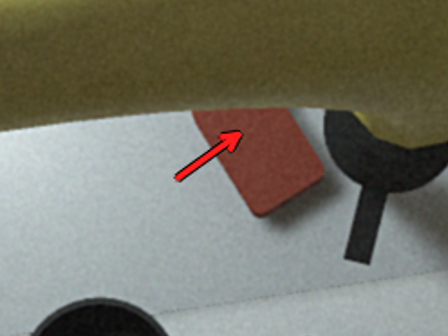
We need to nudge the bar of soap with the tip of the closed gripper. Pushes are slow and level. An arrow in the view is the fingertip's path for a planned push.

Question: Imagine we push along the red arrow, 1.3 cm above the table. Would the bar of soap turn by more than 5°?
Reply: Yes.
